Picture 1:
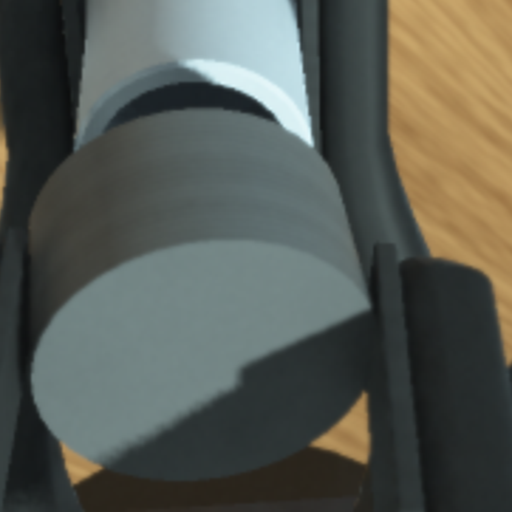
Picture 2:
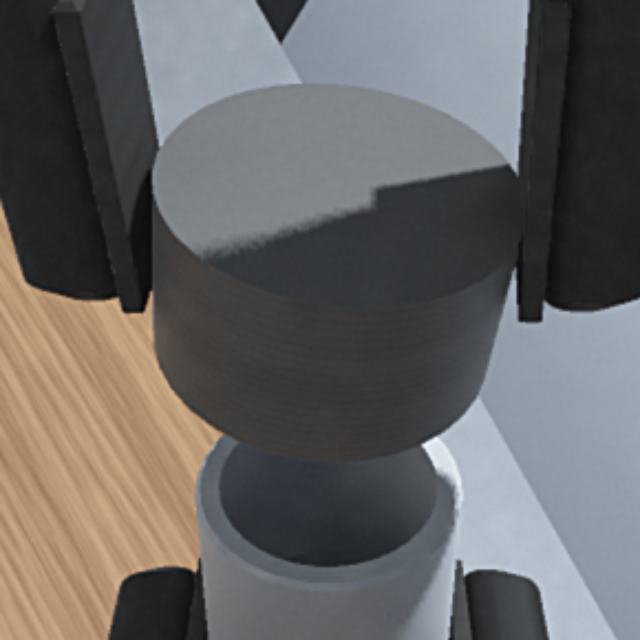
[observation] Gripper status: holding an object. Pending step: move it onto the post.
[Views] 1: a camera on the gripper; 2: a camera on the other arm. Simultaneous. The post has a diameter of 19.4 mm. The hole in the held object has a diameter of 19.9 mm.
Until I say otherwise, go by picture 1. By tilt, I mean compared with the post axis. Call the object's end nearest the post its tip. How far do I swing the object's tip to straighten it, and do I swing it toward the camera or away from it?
5°, away from the camera
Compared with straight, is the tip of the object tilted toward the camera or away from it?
The tip is tilted 5° toward the camera.
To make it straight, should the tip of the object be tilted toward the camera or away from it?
The tip should be tilted 5° away from the camera.
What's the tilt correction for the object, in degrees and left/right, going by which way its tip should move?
6° right
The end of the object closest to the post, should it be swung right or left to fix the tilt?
It should be swung right.
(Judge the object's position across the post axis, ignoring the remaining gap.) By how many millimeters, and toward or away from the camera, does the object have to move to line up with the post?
2.6 mm away from the camera.
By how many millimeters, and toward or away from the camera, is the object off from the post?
2.6 mm toward the camera.
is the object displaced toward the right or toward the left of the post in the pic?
toward the left
